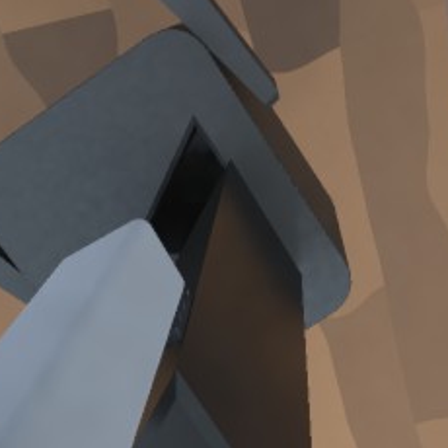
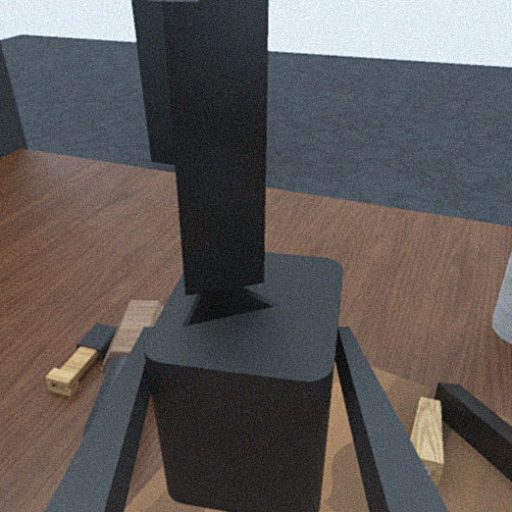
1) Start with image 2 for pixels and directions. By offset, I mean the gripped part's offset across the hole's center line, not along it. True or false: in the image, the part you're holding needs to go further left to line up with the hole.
False

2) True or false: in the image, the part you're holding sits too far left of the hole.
True

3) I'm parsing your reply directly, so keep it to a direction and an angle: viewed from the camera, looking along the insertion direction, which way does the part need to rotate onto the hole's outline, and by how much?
counterclockwise 2.4°

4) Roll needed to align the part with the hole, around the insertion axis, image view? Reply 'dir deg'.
ccw 2.4

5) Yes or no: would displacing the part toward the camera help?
Yes
